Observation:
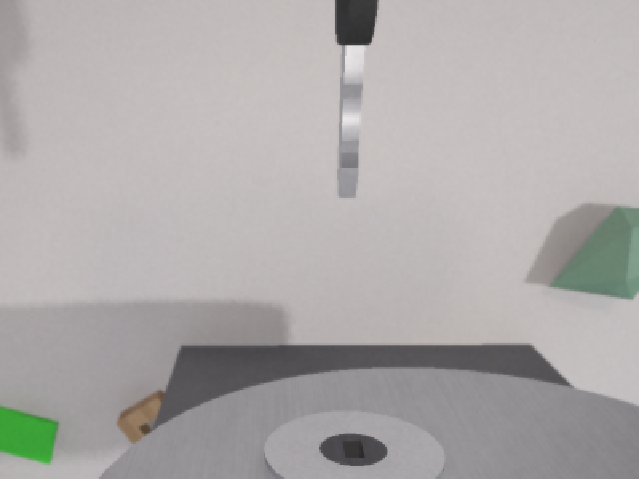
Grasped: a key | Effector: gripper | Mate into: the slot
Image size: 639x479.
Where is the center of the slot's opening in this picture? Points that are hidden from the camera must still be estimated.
[353, 449]
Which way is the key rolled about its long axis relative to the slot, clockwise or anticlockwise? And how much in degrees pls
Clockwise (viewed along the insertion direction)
Anticlockwise, 1 degree
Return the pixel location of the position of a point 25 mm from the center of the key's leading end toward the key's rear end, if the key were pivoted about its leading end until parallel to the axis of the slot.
[354, 15]
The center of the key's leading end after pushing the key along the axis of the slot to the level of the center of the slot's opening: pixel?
[336, 431]
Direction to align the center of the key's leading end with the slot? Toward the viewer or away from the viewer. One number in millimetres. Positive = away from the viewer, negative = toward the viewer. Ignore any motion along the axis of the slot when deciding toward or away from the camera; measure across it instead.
-7
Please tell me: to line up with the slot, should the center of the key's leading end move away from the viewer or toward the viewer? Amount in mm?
Toward, 7 mm
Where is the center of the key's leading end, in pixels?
[346, 196]
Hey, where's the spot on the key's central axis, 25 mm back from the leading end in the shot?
[354, 14]
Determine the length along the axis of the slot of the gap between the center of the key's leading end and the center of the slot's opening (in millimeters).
42 mm
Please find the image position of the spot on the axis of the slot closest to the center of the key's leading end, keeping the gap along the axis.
[367, 203]
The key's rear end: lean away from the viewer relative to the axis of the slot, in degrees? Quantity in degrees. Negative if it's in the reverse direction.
-3
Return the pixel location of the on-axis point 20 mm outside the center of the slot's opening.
[359, 343]
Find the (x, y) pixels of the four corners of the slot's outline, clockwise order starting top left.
[342, 440], [360, 440], [365, 458], [345, 458]
